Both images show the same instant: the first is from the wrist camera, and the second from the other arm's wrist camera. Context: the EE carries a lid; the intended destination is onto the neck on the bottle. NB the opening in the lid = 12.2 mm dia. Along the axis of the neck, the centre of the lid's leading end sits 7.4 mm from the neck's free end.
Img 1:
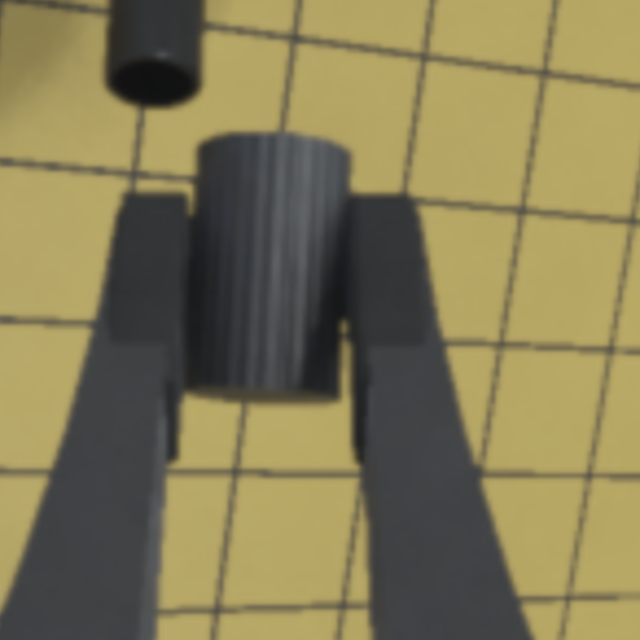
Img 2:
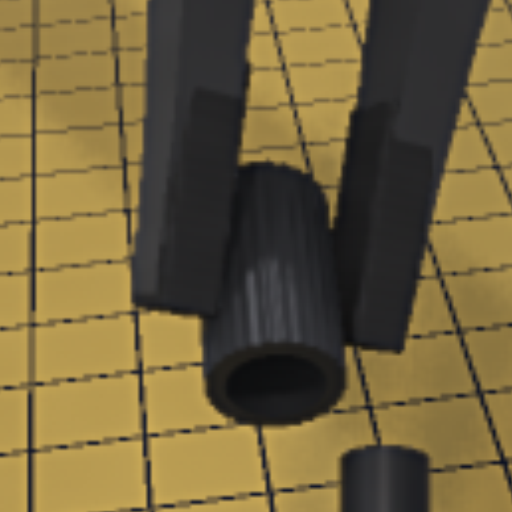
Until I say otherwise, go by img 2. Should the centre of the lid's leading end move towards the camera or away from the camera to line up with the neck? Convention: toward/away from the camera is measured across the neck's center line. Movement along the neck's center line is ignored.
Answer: Away
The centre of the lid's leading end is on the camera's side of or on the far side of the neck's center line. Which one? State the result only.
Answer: Camera's side
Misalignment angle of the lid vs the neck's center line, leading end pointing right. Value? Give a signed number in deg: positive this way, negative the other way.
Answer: 5
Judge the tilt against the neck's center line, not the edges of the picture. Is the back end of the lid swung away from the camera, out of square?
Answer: Yes
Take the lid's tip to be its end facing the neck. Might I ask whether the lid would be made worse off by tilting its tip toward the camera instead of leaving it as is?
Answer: Yes
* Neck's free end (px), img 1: [152, 83]
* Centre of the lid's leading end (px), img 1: [274, 151]
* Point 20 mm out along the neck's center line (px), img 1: [144, 243]
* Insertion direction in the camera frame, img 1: [0.00, -0.89, 0.45]
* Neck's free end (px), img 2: [384, 457]
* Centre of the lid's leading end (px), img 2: [276, 386]
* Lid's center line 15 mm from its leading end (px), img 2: [267, 286]
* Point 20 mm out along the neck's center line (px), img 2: [384, 300]
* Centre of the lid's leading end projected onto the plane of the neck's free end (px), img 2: [275, 446]
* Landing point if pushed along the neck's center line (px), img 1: [275, 94]
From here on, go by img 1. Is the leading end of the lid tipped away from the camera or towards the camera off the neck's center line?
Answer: Towards
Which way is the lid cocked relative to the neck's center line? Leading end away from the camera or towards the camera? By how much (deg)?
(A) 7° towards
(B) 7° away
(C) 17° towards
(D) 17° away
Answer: C
